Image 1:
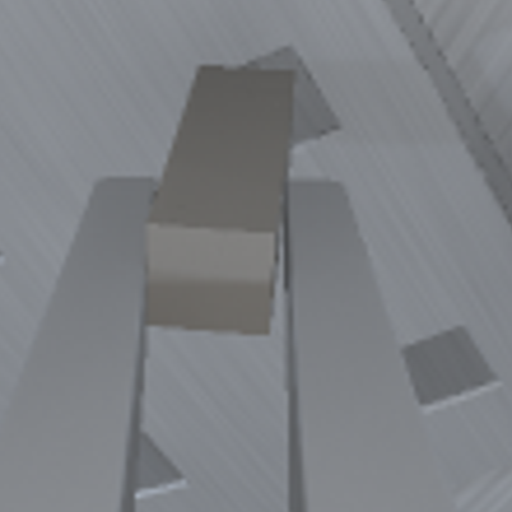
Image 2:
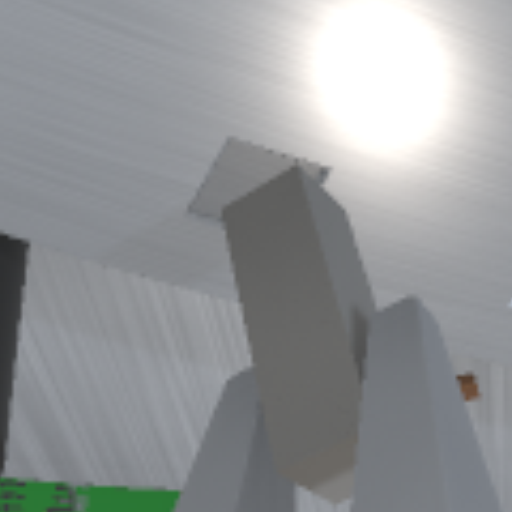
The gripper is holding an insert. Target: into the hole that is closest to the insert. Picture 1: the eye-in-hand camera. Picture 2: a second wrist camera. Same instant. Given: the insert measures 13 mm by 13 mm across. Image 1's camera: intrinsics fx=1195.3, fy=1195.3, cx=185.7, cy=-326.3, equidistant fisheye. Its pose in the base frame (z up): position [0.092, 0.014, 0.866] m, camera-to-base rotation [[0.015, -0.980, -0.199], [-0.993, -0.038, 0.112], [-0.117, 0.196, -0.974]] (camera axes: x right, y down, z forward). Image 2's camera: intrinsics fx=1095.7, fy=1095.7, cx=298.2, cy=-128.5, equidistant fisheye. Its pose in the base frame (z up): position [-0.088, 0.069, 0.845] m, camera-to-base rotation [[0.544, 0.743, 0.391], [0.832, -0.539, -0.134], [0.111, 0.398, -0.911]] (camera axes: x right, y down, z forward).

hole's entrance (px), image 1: [267, 111]
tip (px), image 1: [245, 111]
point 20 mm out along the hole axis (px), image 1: [257, 195]
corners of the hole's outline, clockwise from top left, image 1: [194, 91], [289, 50], [339, 130], [245, 169]
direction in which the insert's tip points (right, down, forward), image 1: [0.13, -0.07, 0.99]
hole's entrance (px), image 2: [256, 194]
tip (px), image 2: [284, 209]
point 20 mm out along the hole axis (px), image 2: [269, 291]
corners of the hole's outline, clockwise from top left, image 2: [231, 141], [325, 171], [280, 242], [189, 215]
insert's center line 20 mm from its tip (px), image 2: [312, 318]
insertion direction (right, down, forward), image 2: [-0.11, -0.40, 0.91]
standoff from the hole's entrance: 0.4 cm
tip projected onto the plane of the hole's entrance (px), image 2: [281, 193]
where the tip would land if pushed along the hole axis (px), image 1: [247, 97]
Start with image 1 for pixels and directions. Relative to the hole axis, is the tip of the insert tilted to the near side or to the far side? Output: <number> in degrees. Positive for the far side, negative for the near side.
+7
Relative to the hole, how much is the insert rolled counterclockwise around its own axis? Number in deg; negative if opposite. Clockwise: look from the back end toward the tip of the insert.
-30
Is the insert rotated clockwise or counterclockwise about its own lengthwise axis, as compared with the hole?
clockwise
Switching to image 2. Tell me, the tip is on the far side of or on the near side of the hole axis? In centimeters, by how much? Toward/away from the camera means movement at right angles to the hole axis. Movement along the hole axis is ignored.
0.1 cm to the far side
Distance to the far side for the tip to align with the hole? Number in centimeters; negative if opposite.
-0.1
